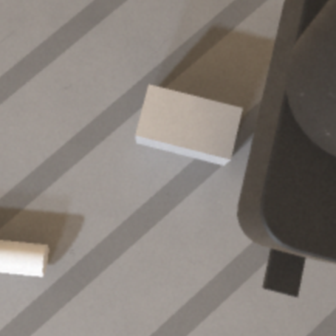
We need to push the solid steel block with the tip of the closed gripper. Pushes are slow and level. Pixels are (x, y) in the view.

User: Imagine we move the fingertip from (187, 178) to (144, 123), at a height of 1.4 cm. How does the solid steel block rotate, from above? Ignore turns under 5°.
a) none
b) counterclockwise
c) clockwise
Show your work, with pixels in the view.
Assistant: In the view, it goes mostly up.
The center of mass is at (187, 126).
The push's line passes left of the center of mass.
Pushing up, left of the center of mass, turns it clockwise.
Answer: c
